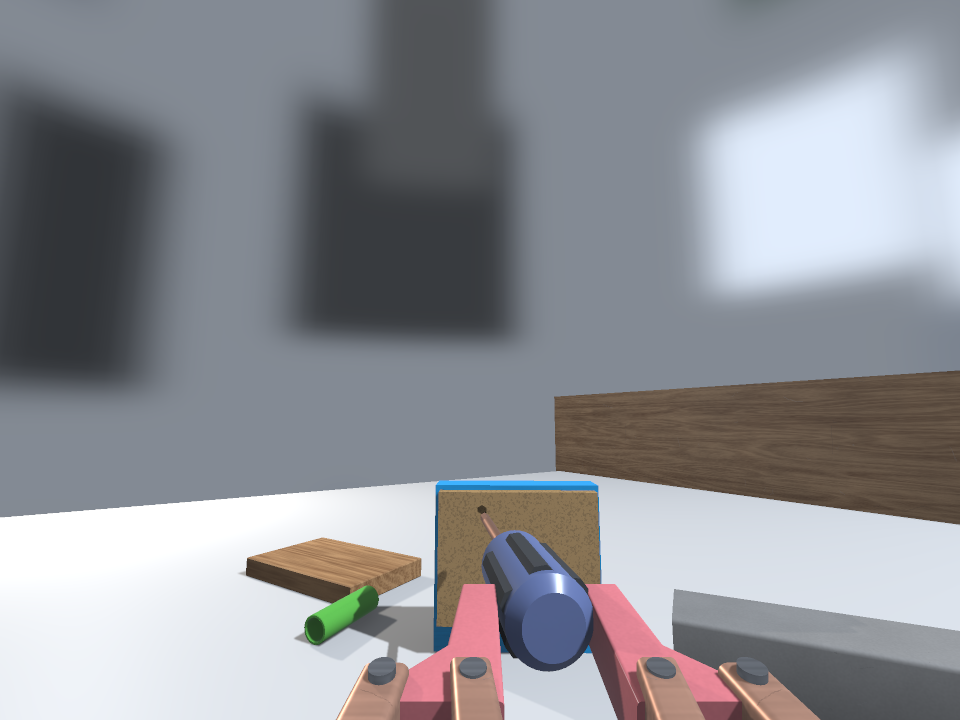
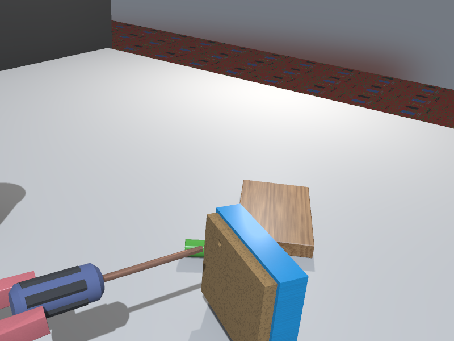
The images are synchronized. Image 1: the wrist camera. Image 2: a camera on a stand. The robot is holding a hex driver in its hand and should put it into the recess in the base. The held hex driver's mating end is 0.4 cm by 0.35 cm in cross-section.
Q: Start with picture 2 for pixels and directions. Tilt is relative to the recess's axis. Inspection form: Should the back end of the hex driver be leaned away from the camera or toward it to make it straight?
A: The back end should be leaned 6.6° away from the camera.
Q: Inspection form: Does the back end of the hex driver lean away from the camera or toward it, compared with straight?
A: The back end leans 6.6° toward the camera.
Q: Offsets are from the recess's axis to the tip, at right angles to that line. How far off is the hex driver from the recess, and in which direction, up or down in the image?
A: 1.3 mm down
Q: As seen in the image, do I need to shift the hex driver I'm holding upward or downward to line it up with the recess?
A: upward
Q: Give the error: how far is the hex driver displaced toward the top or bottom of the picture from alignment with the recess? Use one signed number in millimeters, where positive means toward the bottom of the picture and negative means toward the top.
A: +1.3 mm
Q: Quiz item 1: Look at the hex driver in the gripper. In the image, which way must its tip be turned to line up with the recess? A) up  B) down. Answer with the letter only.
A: B
